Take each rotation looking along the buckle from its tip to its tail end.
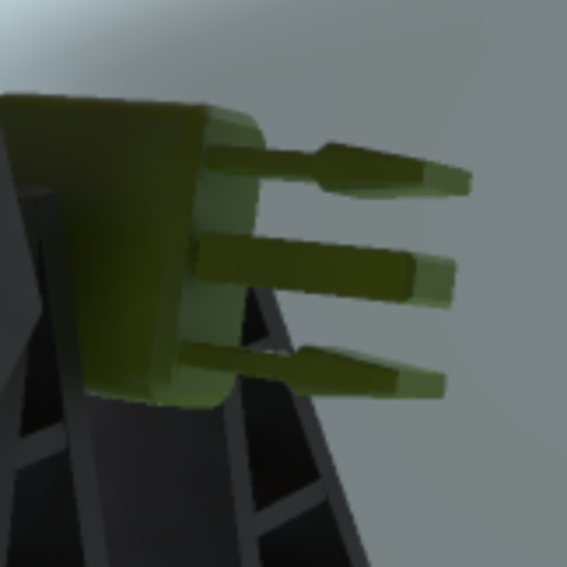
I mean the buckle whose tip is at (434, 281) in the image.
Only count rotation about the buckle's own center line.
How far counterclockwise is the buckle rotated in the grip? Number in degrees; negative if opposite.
-19
